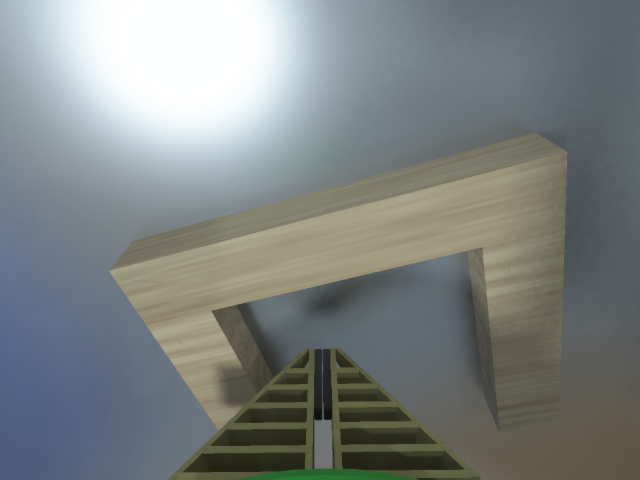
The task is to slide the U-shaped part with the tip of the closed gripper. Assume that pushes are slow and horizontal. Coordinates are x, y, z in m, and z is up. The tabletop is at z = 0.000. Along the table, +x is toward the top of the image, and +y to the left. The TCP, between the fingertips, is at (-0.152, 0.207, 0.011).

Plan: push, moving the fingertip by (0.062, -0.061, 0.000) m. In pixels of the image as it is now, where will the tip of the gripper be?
(581, 167)

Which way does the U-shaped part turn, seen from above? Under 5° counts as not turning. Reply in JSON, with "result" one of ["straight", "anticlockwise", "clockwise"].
{"result": "straight"}
